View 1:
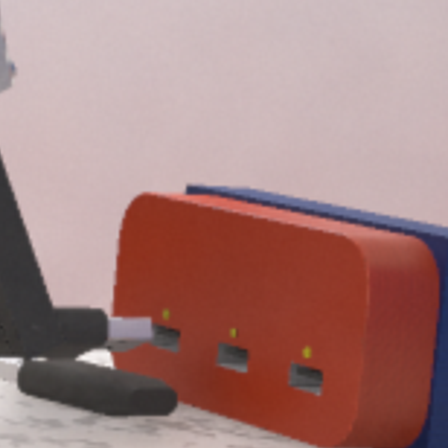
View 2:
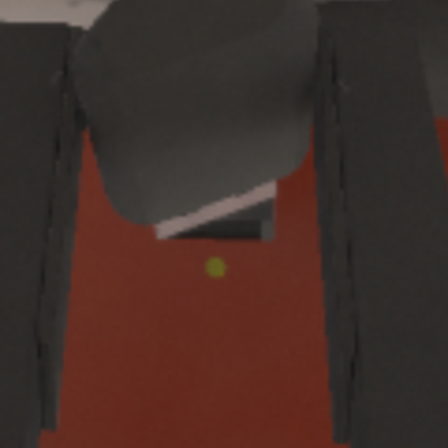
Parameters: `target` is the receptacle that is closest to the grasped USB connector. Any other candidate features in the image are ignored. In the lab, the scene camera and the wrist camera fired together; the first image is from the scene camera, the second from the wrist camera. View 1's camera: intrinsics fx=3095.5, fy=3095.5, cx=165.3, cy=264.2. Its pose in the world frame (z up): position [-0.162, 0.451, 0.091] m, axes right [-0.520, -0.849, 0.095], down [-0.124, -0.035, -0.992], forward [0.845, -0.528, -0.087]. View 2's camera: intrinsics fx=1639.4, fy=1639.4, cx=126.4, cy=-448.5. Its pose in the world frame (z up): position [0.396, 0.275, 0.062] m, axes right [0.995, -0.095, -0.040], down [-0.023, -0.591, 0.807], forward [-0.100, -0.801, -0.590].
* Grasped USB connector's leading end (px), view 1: (138, 335)
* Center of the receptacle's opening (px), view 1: (232, 357)
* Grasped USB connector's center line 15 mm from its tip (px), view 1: (76, 333)
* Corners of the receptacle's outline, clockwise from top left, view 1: (218, 341), (249, 350), (246, 373), (216, 364)
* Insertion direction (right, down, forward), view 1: [0.86, 0.04, 0.50]
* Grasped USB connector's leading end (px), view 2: (210, 194)
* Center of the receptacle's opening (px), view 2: (216, 215)
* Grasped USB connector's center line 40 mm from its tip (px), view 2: (196, 47)
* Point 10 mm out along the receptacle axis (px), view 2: (214, 189)
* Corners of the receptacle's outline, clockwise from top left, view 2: (159, 189), (274, 192), (274, 241), (157, 238)
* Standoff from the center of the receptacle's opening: 23.6 mm
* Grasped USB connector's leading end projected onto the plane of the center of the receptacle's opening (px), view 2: (215, 255)
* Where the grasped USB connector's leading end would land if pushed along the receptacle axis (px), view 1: (234, 338)
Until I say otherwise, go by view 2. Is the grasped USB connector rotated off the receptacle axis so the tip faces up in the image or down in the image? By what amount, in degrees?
0°
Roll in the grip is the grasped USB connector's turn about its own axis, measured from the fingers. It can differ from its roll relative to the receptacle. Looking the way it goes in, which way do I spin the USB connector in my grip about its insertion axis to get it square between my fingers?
Clockwise
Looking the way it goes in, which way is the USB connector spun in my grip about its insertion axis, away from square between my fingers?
Counterclockwise
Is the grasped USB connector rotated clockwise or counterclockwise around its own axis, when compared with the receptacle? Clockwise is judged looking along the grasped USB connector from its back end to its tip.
Counterclockwise
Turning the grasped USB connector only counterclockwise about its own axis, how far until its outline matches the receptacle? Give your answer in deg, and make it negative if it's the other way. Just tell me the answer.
-21
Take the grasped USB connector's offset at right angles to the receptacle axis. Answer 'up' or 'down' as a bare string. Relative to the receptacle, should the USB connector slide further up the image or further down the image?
up
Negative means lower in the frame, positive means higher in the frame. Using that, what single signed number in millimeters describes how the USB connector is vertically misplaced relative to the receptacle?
-4.1 mm
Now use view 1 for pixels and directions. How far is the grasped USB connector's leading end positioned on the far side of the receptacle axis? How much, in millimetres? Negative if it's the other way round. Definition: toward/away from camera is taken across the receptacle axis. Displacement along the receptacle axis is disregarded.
-0.5
